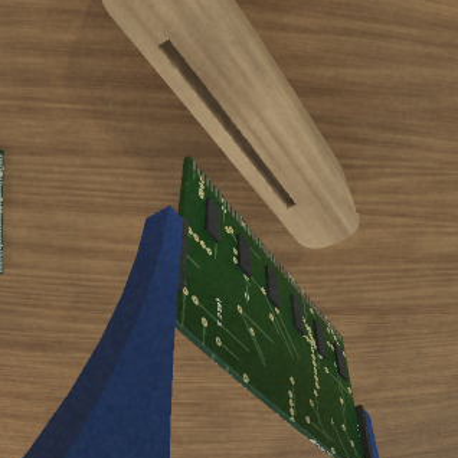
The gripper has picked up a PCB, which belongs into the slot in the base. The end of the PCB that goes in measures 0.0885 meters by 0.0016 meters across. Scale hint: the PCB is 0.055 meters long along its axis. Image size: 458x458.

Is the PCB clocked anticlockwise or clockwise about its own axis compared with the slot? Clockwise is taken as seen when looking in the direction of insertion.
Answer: anticlockwise
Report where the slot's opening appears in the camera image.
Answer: (236, 136)
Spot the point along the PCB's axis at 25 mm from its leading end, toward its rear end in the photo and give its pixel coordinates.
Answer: (280, 324)
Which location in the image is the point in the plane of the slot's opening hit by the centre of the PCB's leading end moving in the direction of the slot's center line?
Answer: (253, 146)
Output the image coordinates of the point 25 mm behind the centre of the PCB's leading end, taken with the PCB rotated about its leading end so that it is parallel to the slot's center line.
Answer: (288, 332)
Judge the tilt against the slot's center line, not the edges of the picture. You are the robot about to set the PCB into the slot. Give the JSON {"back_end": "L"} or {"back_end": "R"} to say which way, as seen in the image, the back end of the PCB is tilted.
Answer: {"back_end": "L"}
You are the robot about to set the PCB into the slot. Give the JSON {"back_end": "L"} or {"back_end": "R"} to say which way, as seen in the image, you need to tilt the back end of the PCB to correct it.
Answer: {"back_end": "R"}
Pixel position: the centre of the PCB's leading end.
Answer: (275, 260)
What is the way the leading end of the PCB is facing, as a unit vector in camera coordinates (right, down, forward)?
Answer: [-0.01, -0.56, 0.83]
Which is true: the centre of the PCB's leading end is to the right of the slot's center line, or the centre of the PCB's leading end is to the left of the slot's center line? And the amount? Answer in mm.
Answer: 5.3 mm right
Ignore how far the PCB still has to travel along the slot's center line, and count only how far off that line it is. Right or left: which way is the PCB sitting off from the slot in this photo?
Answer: right
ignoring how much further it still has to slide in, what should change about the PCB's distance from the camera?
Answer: make it closer
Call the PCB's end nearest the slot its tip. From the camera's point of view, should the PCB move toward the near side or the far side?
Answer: Toward the near side.
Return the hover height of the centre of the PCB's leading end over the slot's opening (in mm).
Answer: 52.0
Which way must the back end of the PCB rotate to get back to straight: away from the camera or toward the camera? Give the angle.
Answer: Away from the camera, 10°
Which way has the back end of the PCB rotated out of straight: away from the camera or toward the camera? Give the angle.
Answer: Toward the camera, 10°
